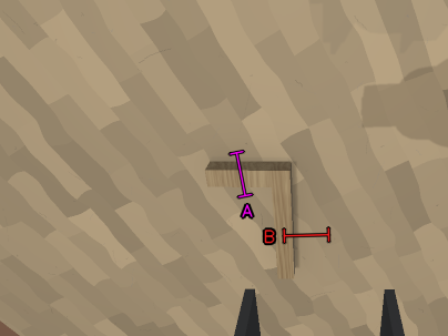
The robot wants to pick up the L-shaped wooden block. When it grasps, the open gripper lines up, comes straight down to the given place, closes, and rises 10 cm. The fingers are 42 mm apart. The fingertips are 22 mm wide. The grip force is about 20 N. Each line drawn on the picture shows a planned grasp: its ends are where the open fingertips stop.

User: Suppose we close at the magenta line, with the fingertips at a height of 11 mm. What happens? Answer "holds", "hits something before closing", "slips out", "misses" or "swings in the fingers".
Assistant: holds
